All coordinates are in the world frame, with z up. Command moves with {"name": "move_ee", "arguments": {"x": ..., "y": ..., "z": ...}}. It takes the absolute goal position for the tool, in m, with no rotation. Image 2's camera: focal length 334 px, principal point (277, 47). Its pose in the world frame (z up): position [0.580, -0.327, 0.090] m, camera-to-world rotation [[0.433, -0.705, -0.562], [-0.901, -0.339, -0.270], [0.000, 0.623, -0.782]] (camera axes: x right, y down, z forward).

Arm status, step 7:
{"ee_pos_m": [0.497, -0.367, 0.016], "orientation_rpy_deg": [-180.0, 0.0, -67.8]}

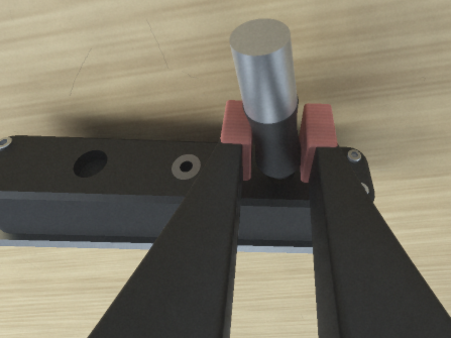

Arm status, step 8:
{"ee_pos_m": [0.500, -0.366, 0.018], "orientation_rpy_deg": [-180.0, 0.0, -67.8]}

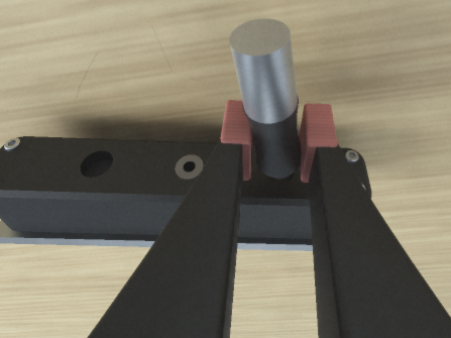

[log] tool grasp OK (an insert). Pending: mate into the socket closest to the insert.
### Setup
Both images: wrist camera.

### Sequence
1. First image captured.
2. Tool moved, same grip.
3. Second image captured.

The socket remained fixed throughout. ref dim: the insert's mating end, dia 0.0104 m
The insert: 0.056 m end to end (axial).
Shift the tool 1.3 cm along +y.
{"name": "move_ee", "arguments": {"x": 0.500, "y": -0.353, "z": 0.018}}
